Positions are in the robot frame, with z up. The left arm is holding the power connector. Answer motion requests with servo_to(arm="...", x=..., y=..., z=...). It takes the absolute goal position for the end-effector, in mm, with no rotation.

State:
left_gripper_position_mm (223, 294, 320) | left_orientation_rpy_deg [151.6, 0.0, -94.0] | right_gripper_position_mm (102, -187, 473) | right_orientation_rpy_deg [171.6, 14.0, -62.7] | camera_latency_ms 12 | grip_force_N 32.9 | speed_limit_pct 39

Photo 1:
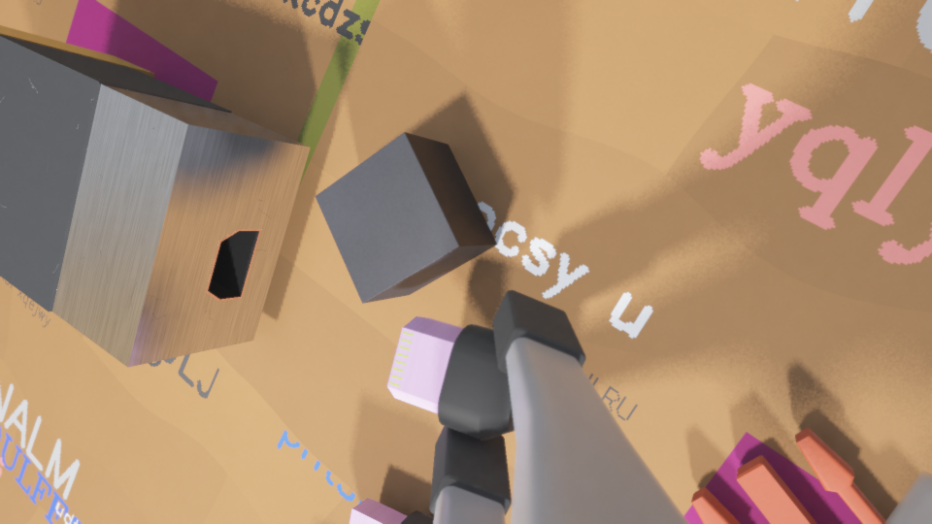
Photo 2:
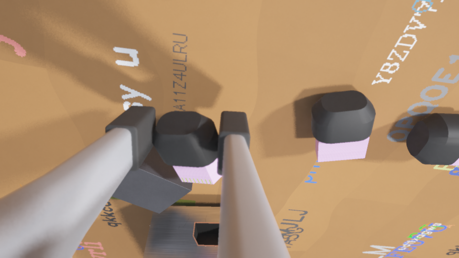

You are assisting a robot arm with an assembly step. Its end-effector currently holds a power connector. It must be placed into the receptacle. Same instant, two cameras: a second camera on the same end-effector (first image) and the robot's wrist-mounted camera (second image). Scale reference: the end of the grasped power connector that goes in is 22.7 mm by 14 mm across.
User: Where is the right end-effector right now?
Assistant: (102, -187, 473)
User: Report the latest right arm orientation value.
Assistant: [171.6, 14.0, -62.7]
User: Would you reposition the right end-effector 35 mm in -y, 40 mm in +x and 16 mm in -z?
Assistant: servo_to(arm="right", x=142, y=-222, z=457)
